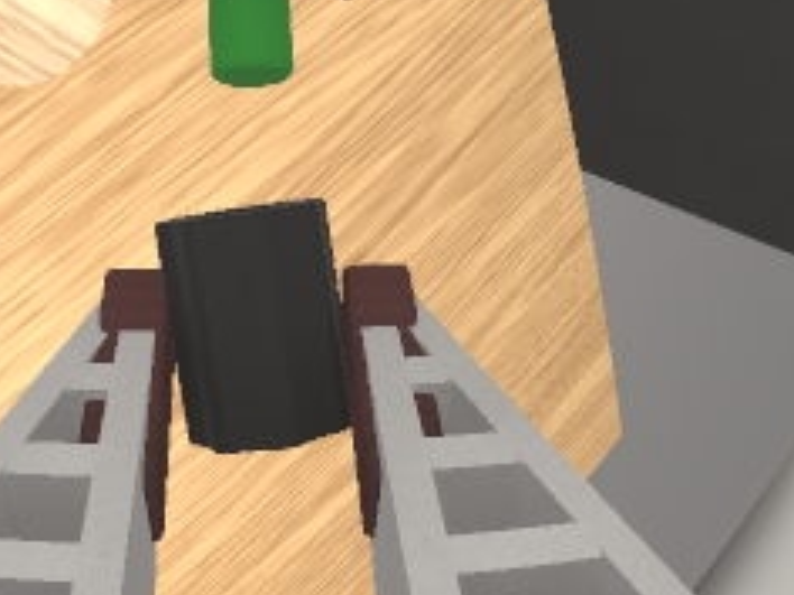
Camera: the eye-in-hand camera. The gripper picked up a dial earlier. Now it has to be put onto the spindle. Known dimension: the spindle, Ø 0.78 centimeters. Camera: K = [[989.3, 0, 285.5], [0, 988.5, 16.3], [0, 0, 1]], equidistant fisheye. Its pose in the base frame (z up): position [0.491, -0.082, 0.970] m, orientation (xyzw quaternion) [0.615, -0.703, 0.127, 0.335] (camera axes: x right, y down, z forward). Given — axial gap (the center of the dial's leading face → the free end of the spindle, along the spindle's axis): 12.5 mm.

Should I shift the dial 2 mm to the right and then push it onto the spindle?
Not yet. Tilt the dial's rear end 6° to the left and 13° nearer to the camera, pivoting on its leading end. Then make that move, and guide it straight on.

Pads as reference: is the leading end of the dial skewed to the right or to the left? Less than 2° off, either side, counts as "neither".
Left

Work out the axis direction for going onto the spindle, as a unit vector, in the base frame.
[0.77, -0.37, -0.52]

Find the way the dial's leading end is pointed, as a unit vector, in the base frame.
[0.89, -0.18, -0.43]

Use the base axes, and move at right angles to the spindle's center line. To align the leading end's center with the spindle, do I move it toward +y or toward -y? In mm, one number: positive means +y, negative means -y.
-1
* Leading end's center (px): [239, 210]
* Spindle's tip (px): [252, 76]
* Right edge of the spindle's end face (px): [288, 75]
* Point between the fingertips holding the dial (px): [257, 299]
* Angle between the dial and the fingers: 55°
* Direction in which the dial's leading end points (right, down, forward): [-0.15, -0.98, 0.14]
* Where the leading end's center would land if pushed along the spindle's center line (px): [234, 77]
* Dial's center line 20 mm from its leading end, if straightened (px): [250, 435]
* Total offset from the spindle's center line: 2 mm
